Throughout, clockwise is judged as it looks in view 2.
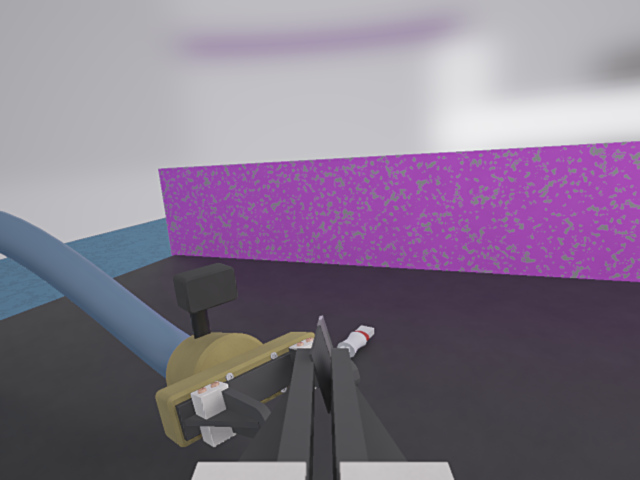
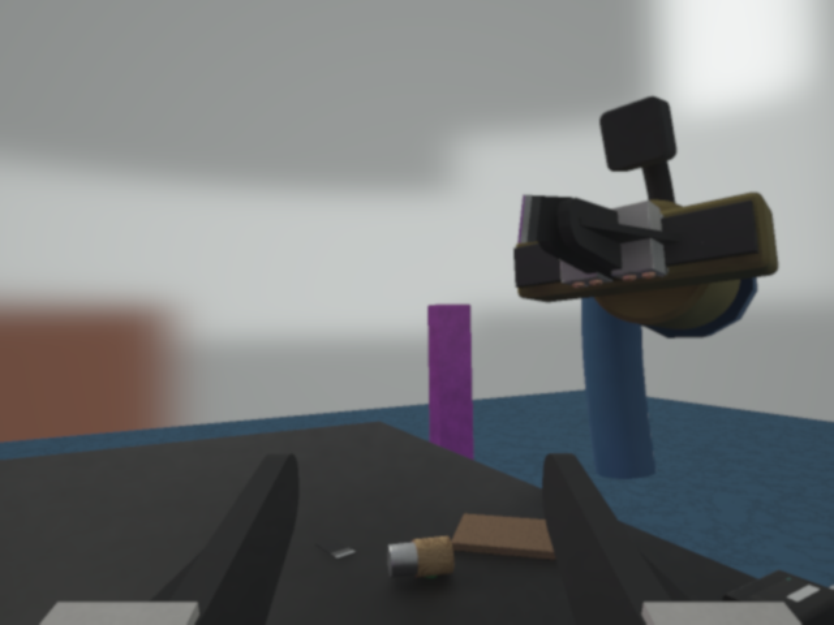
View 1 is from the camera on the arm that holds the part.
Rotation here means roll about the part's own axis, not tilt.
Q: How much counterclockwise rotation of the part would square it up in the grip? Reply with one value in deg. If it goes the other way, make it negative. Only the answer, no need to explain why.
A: 18
